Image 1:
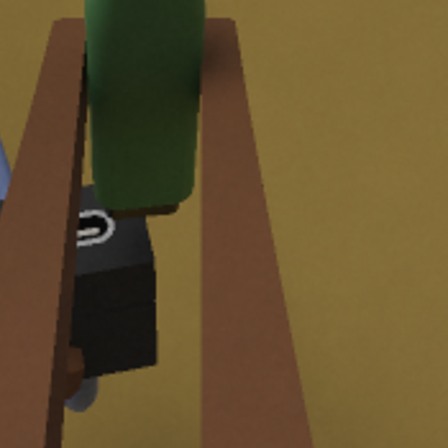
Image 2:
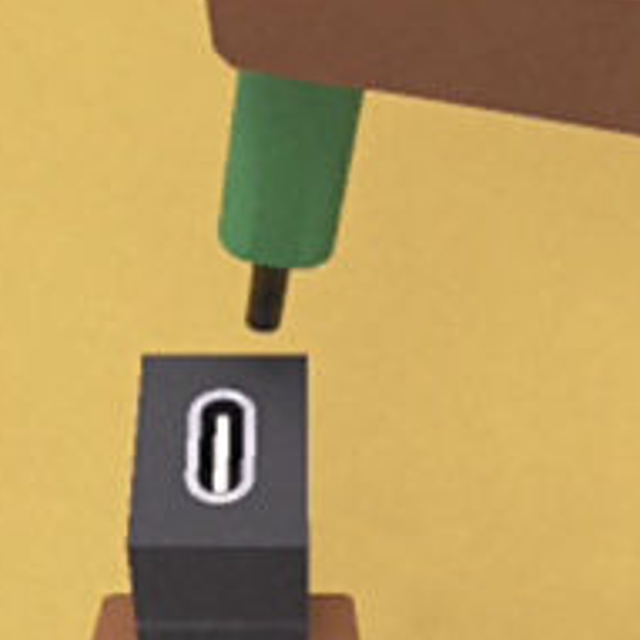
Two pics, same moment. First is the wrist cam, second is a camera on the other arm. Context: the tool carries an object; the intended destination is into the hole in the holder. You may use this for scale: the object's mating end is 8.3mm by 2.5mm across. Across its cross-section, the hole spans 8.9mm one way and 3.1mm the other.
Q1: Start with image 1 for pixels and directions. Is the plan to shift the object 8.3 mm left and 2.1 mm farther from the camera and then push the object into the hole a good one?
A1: Not yet. Swing the object's tail end 8 deg farther from the camera, pivoting on its tip. Roll it 5 deg counterclockwise, as seen from its tail end. Then make that move, and slide it straight in.
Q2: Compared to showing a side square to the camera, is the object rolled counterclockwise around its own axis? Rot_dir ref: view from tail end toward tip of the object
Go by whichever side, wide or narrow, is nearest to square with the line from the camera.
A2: yes
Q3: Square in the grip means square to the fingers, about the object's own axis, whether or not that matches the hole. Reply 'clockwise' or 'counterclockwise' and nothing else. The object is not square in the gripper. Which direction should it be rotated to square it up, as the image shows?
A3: clockwise
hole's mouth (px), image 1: (69, 231)
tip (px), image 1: (142, 208)
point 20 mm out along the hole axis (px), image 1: (59, 121)
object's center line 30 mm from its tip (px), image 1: (143, 58)
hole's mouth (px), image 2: (221, 445)
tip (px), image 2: (266, 294)
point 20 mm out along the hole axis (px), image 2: (208, 219)
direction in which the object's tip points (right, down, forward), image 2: [-0.13, 0.64, 0.76]
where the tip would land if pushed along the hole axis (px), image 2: (268, 362)
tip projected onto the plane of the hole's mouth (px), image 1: (143, 241)
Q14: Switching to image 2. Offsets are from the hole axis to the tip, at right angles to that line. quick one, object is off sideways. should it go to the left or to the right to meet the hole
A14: to the left
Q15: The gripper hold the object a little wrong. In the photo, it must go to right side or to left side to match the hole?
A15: Left side
